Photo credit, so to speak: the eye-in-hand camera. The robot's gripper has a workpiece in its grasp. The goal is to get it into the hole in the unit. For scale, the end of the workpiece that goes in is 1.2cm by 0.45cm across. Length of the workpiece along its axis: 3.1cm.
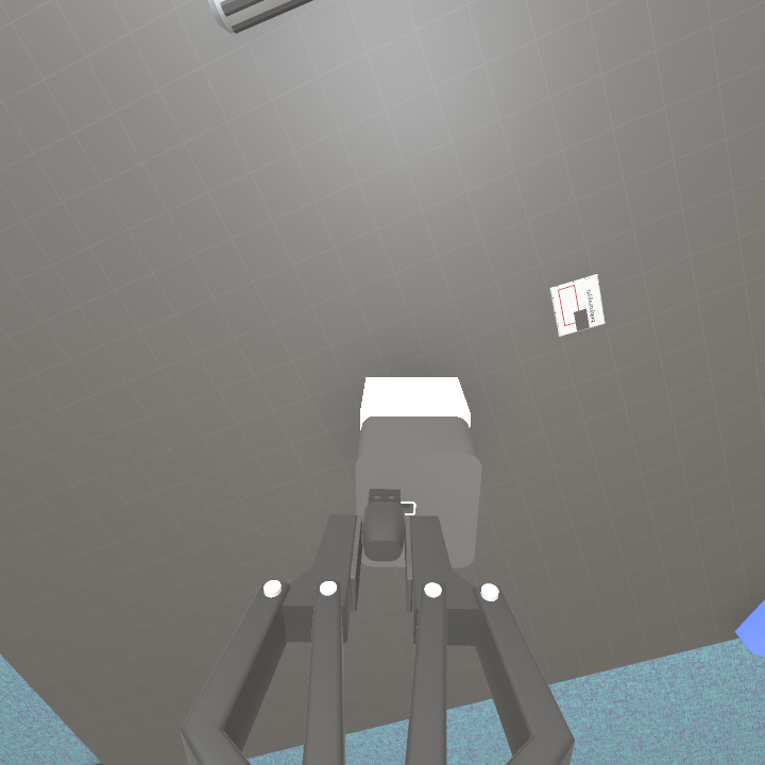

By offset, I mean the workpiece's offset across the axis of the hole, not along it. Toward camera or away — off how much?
12.8 mm toward the camera.
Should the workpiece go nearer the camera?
No
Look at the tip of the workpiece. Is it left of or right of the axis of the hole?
Left
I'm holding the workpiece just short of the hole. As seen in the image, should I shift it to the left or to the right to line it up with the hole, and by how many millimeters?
To the right, 5.4 mm
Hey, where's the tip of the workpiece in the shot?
(384, 493)
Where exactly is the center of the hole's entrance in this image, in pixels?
(398, 508)
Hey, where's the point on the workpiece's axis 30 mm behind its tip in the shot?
(382, 548)
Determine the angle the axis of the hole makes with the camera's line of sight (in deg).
36°
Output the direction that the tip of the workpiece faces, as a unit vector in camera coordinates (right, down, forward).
[0.03, -0.36, 0.93]
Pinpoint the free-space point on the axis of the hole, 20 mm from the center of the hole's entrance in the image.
(398, 541)
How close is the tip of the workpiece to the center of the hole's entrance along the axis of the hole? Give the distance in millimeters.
8.6 mm
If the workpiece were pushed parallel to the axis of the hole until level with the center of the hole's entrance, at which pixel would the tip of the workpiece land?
(385, 481)
